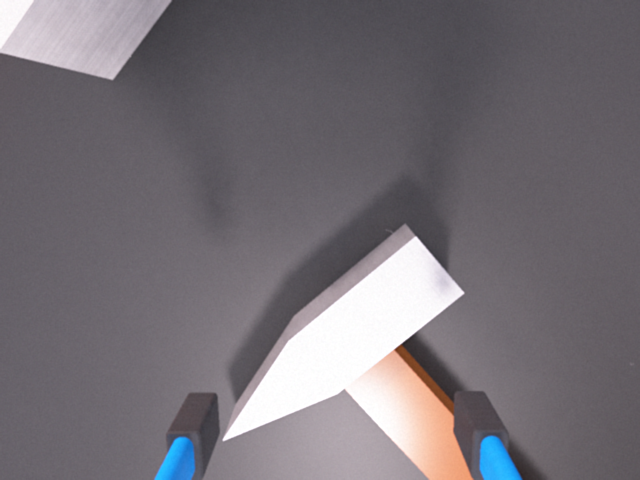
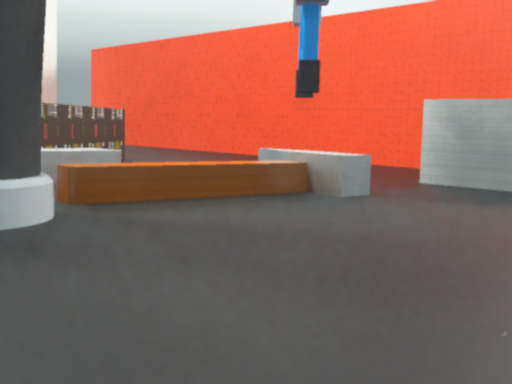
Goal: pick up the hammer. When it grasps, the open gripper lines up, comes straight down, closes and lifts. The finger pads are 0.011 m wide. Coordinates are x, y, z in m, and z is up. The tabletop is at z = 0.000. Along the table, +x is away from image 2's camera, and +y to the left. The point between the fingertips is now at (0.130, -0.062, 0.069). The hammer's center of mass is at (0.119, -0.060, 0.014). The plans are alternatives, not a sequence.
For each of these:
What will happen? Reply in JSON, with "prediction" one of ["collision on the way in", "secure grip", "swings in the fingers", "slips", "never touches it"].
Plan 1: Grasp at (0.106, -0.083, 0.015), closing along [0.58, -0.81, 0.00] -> {"prediction": "secure grip"}
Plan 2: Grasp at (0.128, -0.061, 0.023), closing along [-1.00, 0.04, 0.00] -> {"prediction": "secure grip"}
